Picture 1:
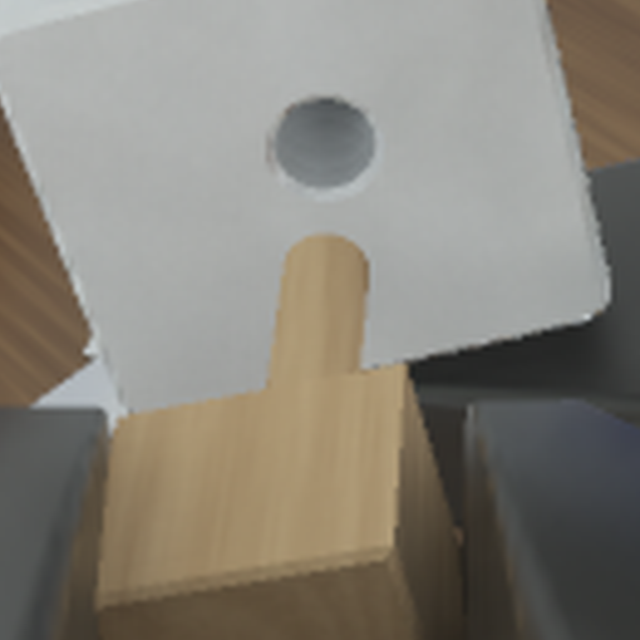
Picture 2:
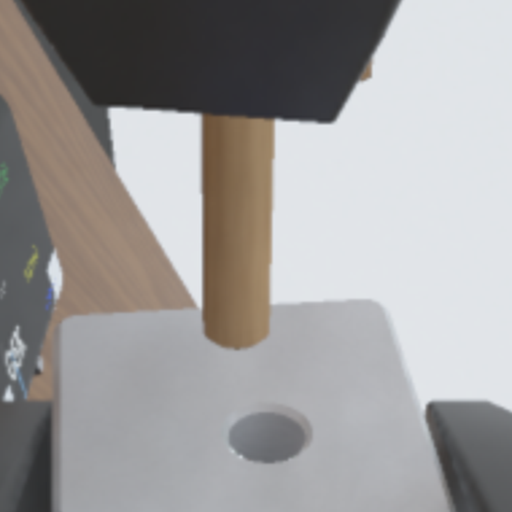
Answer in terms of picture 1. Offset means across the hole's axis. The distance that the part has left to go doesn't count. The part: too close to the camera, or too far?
Too far
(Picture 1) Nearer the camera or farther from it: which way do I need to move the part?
Nearer the camera.
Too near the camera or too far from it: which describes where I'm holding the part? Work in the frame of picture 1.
Too far from it.
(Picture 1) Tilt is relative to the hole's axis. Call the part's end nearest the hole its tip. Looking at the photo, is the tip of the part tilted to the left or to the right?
To the right.
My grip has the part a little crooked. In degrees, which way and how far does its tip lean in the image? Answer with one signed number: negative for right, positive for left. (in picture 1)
-4.7°
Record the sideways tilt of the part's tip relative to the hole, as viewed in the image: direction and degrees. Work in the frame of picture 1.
Right, 4.7°
